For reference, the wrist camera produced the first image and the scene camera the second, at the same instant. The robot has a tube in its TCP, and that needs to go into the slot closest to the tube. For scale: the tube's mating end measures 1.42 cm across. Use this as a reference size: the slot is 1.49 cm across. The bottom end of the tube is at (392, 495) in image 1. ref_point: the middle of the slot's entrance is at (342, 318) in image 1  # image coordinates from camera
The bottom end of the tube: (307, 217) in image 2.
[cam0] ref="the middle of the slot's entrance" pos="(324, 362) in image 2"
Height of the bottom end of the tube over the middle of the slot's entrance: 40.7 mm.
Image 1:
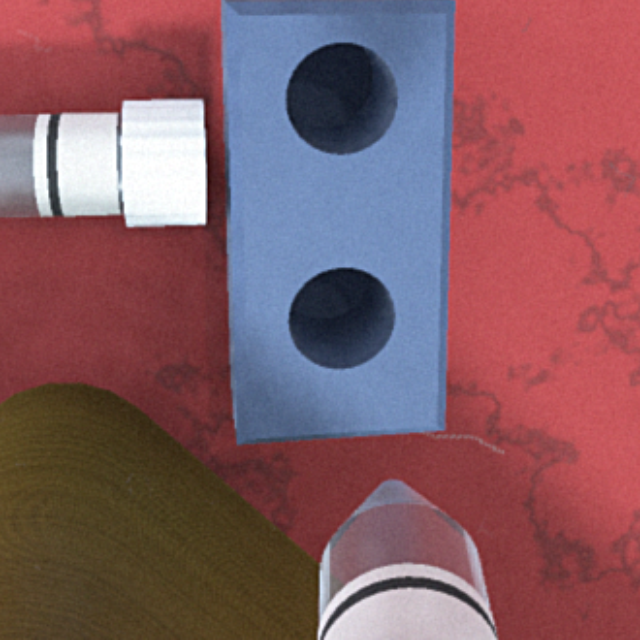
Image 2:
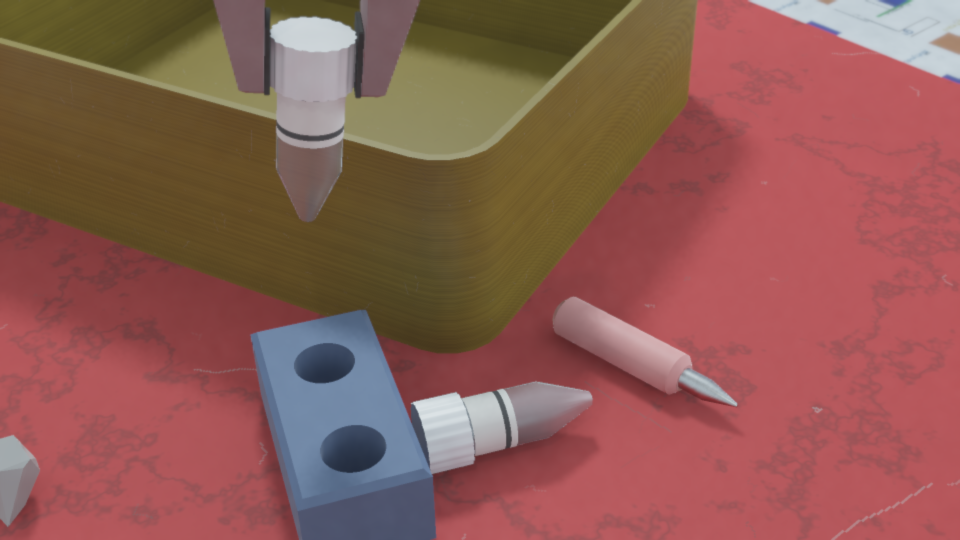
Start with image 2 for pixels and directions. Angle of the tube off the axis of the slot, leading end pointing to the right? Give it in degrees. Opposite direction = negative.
-8
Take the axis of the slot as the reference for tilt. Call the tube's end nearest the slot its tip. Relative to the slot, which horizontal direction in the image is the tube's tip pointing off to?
Left
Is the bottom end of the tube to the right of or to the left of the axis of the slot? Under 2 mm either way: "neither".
neither
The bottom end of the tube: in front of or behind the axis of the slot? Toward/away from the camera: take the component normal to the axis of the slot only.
behind
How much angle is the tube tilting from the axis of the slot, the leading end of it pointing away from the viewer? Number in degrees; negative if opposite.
-2
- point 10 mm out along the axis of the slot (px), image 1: (353, 347)
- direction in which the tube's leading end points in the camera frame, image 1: [-0.01, -0.24, 0.97]
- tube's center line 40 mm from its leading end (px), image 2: (312, 52)
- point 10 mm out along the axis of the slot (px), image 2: (320, 331)
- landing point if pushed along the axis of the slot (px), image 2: (325, 354)
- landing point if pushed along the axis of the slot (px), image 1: (336, 339)
